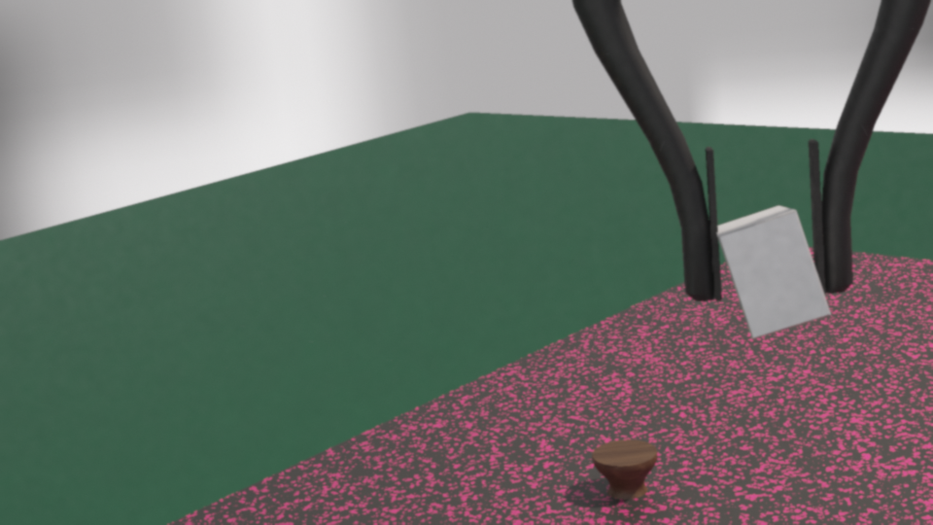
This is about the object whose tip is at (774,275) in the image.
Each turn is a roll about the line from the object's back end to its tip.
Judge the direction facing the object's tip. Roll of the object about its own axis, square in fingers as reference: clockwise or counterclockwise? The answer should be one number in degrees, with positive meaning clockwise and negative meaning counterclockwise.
-15
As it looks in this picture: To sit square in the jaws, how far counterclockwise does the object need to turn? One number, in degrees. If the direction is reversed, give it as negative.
-15
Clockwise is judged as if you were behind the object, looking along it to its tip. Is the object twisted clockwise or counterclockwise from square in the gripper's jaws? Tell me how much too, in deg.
Clockwise, 15 degrees
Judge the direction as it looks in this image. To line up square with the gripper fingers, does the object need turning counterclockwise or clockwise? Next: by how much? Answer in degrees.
Clockwise, 15 degrees
